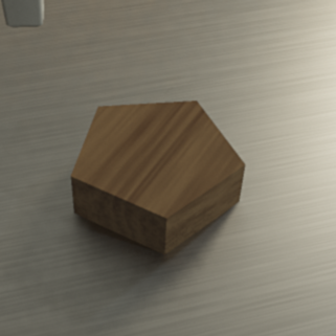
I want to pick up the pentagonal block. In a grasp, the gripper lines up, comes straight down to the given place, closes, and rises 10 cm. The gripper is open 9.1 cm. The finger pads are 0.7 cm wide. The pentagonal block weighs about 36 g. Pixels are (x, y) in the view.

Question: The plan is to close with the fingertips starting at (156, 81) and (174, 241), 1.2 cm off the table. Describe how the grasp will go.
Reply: It's held firmly, and lifts cleanly.
